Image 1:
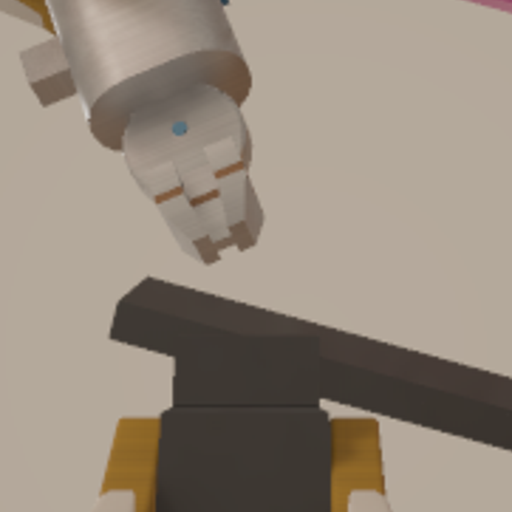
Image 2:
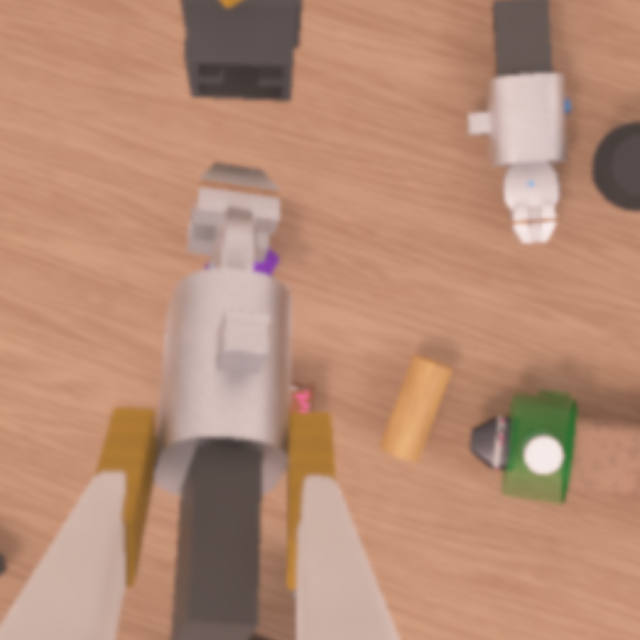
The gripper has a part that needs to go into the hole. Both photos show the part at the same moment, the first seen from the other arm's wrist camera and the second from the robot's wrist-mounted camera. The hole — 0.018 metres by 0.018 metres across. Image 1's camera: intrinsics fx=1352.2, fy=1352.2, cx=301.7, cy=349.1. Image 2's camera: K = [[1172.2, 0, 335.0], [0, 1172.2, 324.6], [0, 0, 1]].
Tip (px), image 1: [224, 243]
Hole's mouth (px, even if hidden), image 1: [249, 365]
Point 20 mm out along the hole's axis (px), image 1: [251, 258]
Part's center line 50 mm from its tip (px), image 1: [140, 23]
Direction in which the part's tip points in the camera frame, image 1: [0.33, 0.84, -0.42]
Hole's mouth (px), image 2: [240, 81]
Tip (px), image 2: [234, 179]
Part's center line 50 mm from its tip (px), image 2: [223, 400]
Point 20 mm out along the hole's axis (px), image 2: [236, 172]
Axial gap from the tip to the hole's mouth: 23 mm
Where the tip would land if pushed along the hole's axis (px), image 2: [238, 73]
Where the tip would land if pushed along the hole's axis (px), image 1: [221, 365]

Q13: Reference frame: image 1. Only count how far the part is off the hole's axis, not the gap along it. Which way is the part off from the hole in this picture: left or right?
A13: left

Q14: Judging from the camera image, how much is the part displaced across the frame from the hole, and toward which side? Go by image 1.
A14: 5 mm toward the left

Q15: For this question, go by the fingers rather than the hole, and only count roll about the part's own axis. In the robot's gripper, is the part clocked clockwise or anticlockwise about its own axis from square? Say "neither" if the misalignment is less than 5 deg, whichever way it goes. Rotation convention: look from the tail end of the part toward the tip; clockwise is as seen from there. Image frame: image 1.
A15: Clockwise

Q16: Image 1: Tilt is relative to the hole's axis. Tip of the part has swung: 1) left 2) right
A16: 2

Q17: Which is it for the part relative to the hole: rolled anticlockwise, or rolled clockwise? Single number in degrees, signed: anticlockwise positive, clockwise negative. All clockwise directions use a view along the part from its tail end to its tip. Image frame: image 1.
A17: -11

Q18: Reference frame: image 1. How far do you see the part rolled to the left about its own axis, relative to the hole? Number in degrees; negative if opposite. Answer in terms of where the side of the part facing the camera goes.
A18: 11

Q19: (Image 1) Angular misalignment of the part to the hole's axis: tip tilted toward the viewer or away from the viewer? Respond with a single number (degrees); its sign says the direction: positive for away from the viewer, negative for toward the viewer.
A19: -1

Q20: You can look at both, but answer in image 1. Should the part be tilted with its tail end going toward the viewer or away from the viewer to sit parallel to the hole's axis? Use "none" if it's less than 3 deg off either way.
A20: none

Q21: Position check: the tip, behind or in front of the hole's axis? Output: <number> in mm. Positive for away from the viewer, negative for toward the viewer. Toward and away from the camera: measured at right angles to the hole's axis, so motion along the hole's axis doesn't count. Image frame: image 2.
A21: -5

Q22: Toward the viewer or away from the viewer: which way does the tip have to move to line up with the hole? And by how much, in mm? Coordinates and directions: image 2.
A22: Away, 5 mm
